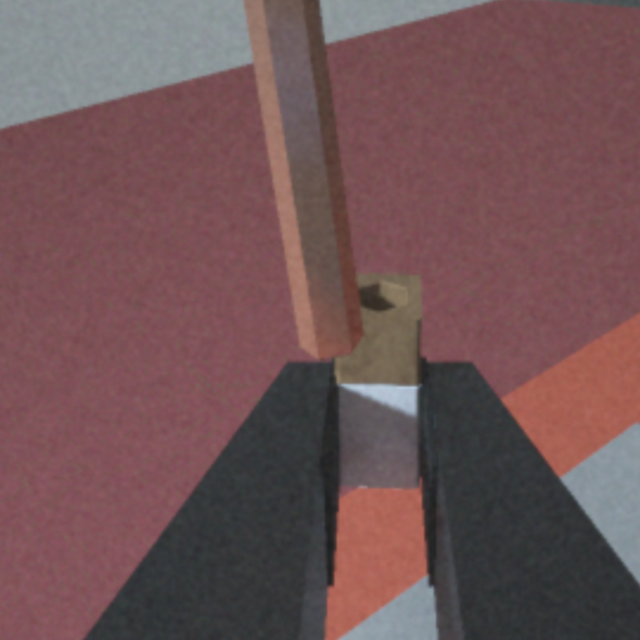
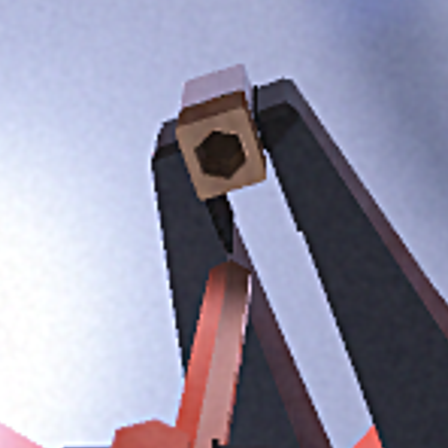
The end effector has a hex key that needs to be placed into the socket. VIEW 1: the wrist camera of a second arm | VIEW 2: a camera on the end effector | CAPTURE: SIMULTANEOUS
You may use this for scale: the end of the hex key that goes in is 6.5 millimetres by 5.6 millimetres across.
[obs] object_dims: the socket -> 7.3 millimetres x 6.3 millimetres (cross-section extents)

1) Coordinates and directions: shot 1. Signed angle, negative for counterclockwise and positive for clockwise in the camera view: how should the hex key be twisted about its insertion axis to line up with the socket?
-18°
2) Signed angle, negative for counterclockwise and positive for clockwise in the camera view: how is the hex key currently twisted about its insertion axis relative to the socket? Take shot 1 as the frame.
18°
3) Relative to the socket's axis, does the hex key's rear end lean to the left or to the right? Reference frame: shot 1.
left
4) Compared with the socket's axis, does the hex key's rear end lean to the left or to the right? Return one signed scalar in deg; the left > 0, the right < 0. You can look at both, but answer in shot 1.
6
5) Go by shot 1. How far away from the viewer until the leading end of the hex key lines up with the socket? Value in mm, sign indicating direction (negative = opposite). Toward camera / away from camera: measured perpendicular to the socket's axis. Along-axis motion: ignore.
16.2
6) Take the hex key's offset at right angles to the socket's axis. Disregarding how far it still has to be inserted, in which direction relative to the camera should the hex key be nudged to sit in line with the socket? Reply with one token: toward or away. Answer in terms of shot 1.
away
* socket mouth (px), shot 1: [379, 295]
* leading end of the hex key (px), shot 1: [332, 344]
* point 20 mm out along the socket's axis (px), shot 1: [378, 138]
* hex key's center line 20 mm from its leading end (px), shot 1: [305, 159]
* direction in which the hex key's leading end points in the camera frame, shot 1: [0.11, 0.93, 0.34]
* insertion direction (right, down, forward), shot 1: [0.01, 0.95, 0.32]
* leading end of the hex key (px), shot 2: [231, 278]
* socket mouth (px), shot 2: [221, 154]
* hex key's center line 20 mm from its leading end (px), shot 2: [215, 359]
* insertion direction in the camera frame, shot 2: [0.09, -0.35, 0.93]
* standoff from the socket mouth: 3.7 mm
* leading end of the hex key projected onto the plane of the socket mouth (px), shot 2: [231, 267]
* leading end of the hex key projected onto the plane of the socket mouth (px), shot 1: [333, 375]
